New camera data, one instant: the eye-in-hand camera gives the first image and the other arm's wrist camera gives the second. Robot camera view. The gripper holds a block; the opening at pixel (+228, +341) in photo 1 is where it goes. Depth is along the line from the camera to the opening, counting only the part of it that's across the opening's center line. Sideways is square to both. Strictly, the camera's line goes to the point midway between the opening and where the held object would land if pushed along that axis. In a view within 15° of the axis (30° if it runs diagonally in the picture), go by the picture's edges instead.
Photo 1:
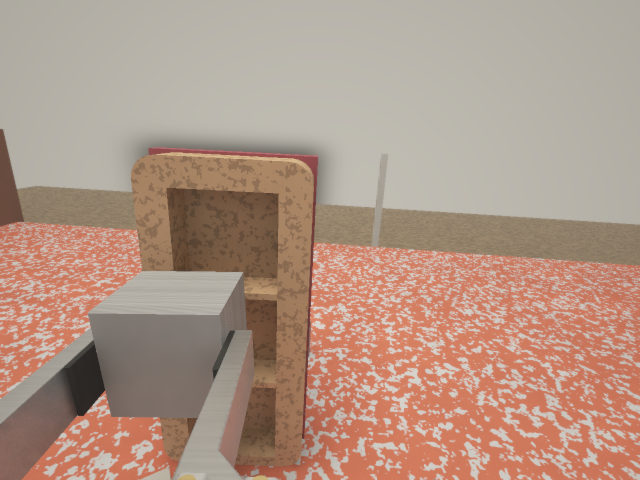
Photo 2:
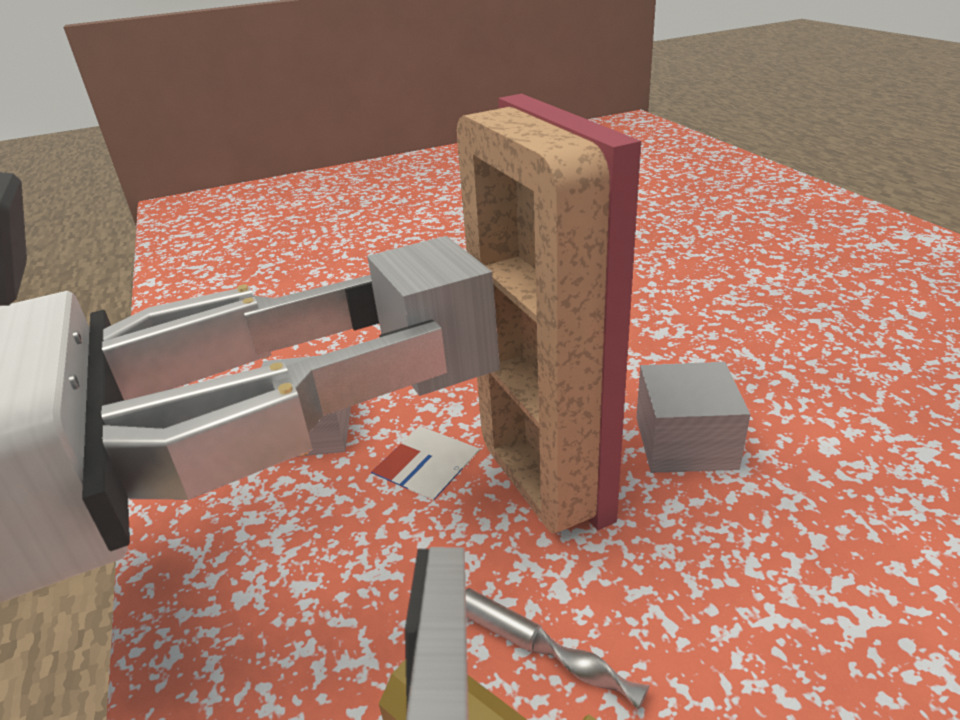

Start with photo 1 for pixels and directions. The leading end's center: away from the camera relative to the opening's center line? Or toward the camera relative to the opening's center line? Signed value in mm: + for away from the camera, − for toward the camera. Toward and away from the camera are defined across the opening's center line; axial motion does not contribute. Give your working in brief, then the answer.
Photo 1: leading end at [198, 315], opening at [228, 341]
Photo 2: leading end at [473, 301], opening at [509, 346]
Let g be the gap along the axis, d the offset away from photo 1's camera, and s the offset to the right in photo 1
s ≈ -19.0 mm
In photo 1 it looks -5.7 mm out along the axis: 0.61 g + 0.79 d + 0.07 s = -5.7
In photo 2 it looks 9.0 mm out along the axis: 0.93 g + 0.33 d - 0.17 s = 9.0
Solving: g = 11.2 mm, d = -14.2 mm
Final answer: -14.2

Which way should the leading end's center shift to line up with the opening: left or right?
right

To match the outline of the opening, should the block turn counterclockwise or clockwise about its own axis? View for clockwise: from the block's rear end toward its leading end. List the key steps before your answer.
Across its leading end, its midline runs from [149, 315] to [246, 316]
Matched to the opening, that would run from [149, 313] to [246, 318]
So it's rolled about 2° counterclockwise
Final answer: clockwise

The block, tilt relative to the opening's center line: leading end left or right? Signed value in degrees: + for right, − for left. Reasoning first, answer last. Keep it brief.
Leading end at [198, 315]
30 mm back along its center line: [170, 356]
If it were straight, that would be at [170, 356]
The difference has a component of 0.0 px right
At about 2.68 px/mm, that's 0.0 / 2.68 = 0.0 mm
Its rear end leans asin(0.0 / 30) = 0° that way
Final answer: 0
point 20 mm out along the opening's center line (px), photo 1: [216, 367]
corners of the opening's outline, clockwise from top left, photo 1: [175, 295], [277, 300], [276, 383], [183, 379]
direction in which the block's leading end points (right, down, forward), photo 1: [0.01, -0.30, 0.95]
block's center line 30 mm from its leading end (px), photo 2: [407, 320]
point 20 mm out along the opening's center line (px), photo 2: [468, 360]
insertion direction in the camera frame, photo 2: [0.90, -0.29, 0.33]
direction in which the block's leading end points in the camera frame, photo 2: [0.90, -0.29, 0.33]
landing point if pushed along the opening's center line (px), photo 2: [496, 294]
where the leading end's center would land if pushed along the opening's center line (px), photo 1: [206, 304]
